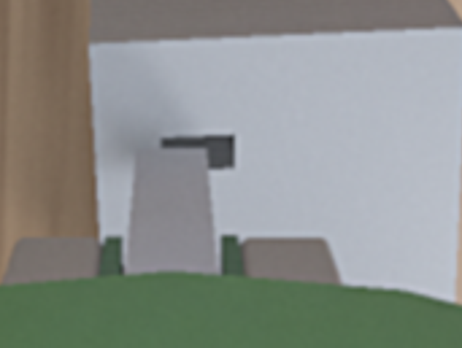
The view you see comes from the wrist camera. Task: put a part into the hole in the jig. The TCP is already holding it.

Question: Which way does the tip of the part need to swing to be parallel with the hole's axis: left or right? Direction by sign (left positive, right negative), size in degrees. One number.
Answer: 1
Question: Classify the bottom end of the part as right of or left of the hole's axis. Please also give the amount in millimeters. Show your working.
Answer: Tip at [171, 164], hole at [198, 153]
Gap along the axis ≈ 2.9 mm
Pushed straight in, it lands at [170, 156]
Its miss has a component of 27.7 px left
Scale that way ≈ 6.99 px/mm
Offset = 27.7 / 6.99 = 4.0 mm
Answer: Left, 4.0 mm
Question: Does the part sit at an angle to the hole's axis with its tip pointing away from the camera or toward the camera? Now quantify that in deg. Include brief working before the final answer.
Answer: If it were straight, the part would be seen about 26° from end-on
It's seen about 15° from end-on
Its tail end leans 26 - 15 = 11° toward the camera, so its tip points away from the camera
Answer: Away, 11 degrees
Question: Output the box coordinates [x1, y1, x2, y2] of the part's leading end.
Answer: [136, 148, 206, 180]
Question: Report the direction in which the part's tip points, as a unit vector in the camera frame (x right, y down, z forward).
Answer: [0.01, -0.19, 0.98]
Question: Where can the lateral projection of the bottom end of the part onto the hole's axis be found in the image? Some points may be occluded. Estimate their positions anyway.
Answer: [199, 161]
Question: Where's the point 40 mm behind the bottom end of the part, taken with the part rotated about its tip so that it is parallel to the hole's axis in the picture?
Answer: [185, 315]
